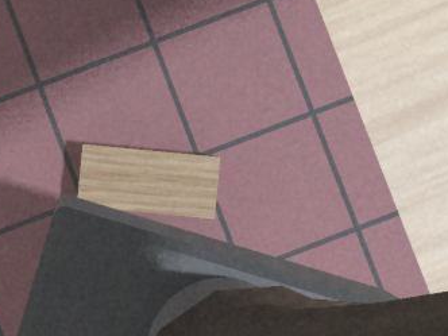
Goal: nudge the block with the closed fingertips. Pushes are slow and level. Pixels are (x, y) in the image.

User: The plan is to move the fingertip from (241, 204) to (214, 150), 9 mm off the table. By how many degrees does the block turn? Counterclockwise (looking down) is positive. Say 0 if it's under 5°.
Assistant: 20

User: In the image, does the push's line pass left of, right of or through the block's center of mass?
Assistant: Right of it

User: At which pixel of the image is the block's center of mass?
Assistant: (147, 180)
